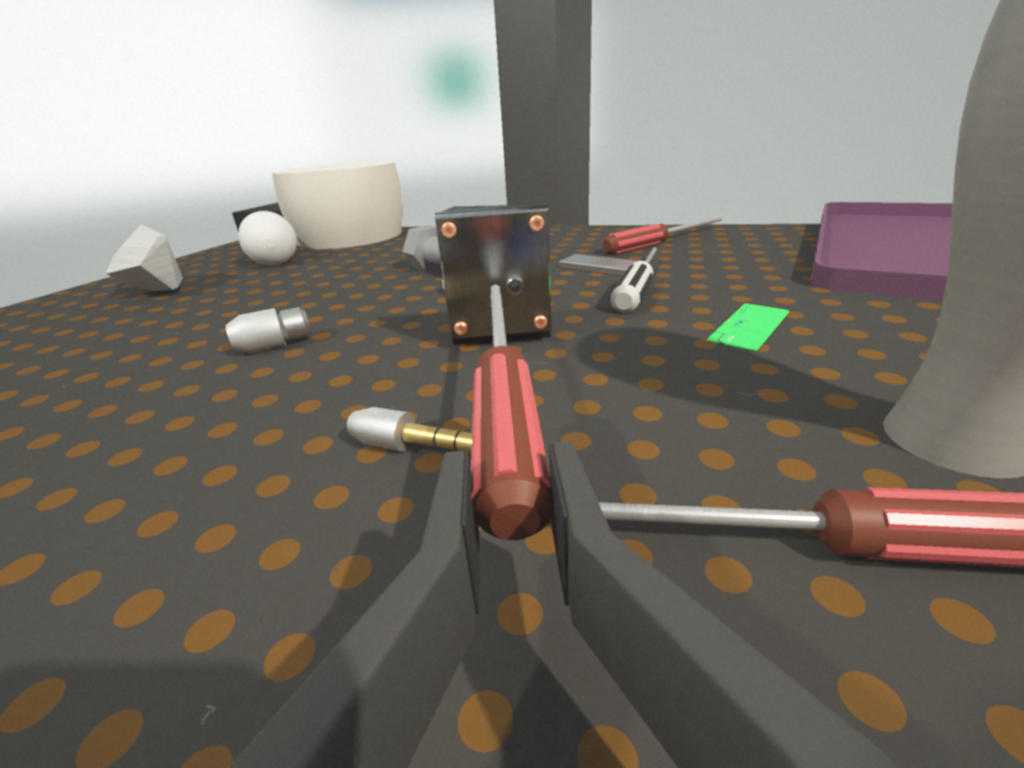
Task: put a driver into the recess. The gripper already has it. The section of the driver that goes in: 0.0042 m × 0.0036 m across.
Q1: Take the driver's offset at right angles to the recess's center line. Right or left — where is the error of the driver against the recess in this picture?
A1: Left
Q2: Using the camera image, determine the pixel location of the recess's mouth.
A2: [515, 286]
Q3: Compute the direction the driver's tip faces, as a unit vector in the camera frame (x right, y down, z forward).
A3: [-0.06, -0.48, 0.88]
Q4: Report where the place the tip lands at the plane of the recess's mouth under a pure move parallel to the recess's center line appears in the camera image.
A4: [495, 287]
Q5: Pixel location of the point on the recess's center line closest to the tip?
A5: [515, 287]
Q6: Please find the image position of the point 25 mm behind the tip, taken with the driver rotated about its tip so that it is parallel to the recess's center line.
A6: [496, 307]
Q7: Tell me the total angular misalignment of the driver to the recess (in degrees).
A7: 0
